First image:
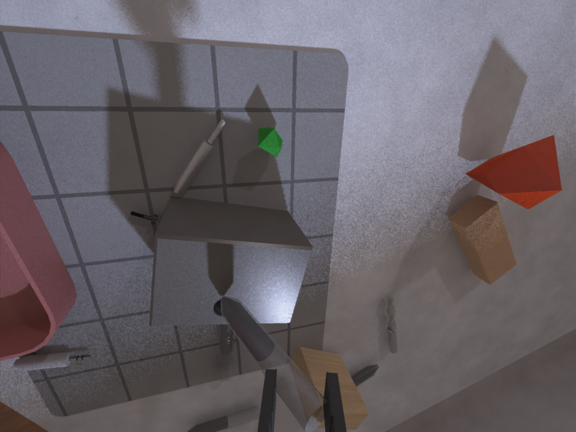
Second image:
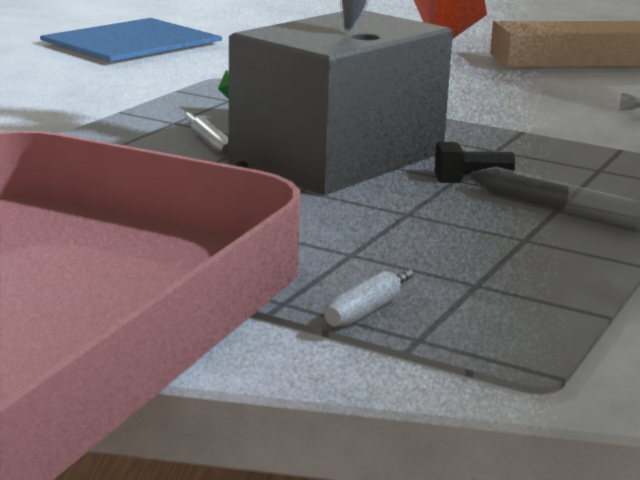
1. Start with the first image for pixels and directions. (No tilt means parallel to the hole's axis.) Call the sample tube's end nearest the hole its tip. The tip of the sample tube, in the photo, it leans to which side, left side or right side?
left

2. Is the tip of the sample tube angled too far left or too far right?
Too far left

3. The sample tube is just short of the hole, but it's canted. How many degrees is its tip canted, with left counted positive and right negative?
+22.8°

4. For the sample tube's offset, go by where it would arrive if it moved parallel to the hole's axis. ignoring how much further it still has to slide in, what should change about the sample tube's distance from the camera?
make it farther
